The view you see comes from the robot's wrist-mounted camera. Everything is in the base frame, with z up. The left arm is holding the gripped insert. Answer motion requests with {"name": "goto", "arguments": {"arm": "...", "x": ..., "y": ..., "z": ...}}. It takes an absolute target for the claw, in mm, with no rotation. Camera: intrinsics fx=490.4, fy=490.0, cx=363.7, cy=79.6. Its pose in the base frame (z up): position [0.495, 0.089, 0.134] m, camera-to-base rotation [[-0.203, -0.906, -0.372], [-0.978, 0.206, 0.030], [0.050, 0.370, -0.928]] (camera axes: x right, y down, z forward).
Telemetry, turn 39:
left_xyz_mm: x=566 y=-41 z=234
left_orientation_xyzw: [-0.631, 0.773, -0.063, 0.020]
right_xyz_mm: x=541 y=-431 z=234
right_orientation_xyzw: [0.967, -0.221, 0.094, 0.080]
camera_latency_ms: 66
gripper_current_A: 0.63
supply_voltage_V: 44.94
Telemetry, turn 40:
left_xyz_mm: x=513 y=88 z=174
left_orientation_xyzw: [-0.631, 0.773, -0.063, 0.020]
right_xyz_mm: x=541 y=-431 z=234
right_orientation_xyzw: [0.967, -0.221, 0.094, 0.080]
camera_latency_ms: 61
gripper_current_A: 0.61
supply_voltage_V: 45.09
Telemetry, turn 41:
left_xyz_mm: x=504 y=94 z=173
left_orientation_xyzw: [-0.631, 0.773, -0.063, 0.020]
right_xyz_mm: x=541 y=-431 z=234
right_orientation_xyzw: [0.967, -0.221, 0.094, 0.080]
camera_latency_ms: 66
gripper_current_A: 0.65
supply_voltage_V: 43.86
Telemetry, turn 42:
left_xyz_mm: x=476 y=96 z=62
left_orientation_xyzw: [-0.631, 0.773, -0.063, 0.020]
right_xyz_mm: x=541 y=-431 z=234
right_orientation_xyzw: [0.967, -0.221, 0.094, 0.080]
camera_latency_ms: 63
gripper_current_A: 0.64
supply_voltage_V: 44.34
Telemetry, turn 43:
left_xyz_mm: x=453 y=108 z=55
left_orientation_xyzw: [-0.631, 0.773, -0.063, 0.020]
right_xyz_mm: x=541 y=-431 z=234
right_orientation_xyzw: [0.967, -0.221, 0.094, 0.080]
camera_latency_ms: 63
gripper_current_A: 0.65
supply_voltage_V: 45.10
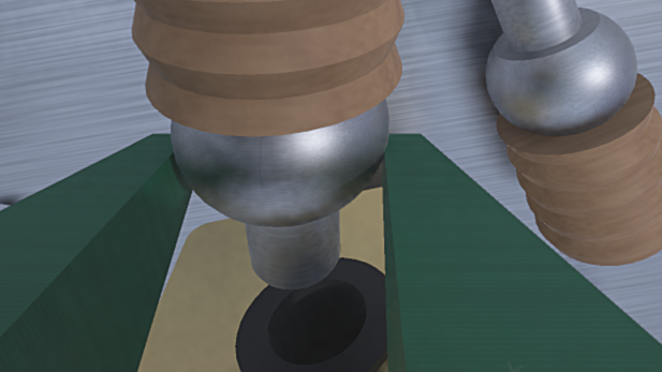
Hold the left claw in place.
{"name": "goto", "arguments": {"arm": "left", "x": 453, "y": 108, "z": 55}}
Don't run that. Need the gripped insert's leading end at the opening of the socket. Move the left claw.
{"name": "goto", "arguments": {"arm": "left", "x": 440, "y": 107, "z": 60}}
